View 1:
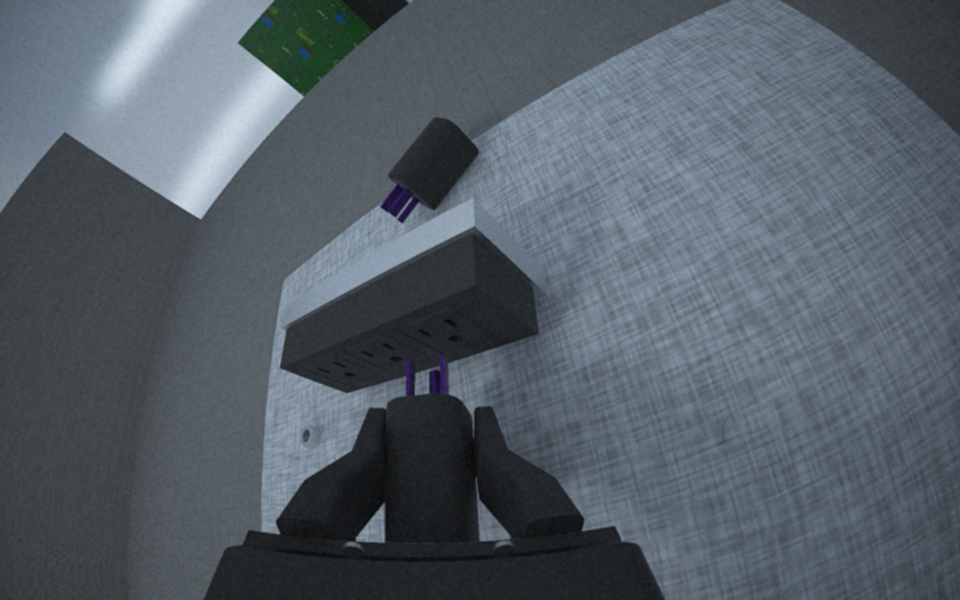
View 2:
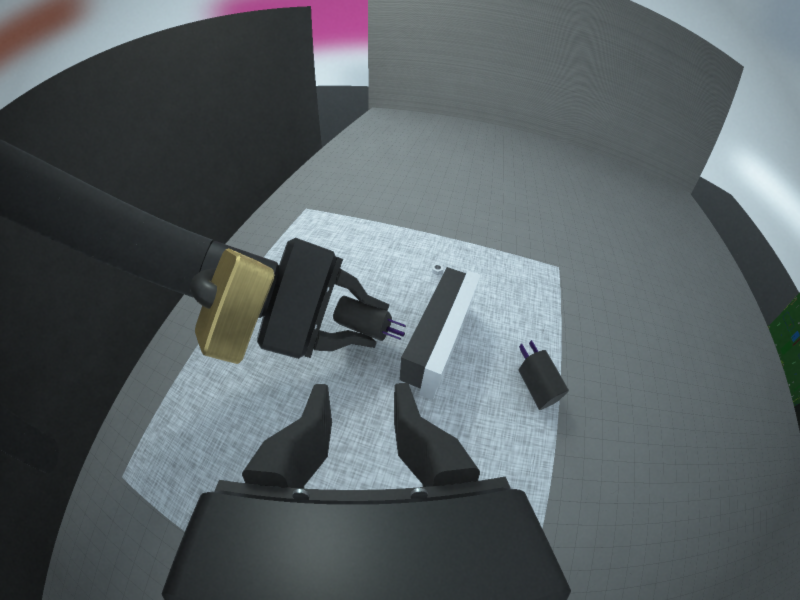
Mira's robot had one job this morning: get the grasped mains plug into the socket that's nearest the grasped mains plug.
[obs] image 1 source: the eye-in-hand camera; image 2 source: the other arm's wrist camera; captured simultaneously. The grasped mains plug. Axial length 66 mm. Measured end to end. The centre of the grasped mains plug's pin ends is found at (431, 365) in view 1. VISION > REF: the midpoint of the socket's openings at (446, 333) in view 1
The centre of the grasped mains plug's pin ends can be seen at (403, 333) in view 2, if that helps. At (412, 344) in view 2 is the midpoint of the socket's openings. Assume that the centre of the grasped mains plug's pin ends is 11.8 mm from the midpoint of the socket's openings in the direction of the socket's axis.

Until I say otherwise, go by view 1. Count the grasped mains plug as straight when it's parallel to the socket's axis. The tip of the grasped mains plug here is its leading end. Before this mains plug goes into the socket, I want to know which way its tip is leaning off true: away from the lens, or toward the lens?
Away from the lens

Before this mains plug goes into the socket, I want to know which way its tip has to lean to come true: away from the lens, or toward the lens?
Toward the lens

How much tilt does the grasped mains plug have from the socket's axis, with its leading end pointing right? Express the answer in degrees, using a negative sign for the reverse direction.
0

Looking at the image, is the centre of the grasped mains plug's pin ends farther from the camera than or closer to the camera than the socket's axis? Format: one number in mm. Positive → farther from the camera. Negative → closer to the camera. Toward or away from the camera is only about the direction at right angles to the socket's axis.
3.8

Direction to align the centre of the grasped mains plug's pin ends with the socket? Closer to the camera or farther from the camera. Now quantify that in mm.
3.8 mm closer

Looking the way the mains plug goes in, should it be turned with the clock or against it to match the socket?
Against it

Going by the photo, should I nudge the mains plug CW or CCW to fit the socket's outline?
Nudge it 24° CCW.

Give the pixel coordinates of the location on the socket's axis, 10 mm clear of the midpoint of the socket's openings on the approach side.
(446, 357)

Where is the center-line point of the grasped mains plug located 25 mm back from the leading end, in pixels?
(431, 428)

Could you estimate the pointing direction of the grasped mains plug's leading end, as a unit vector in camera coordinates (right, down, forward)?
[-0.06, -0.83, 0.56]

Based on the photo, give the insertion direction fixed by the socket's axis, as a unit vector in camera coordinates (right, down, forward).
[-0.05, -0.85, 0.52]

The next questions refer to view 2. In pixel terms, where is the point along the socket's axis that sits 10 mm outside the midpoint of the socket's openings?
(402, 340)

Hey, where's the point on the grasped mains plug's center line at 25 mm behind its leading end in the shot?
(379, 324)

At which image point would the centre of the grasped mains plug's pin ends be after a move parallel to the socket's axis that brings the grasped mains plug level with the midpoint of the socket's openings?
(415, 338)

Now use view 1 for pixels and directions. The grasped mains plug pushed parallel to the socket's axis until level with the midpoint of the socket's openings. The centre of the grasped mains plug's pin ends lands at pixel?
(431, 337)

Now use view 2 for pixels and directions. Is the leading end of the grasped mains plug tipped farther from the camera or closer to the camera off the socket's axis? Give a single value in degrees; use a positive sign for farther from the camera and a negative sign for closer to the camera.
2

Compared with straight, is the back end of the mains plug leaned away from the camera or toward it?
Toward the camera

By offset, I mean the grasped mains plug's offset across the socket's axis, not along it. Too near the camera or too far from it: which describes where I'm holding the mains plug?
Too far from it.

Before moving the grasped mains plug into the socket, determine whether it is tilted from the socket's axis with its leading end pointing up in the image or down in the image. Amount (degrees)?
1° up
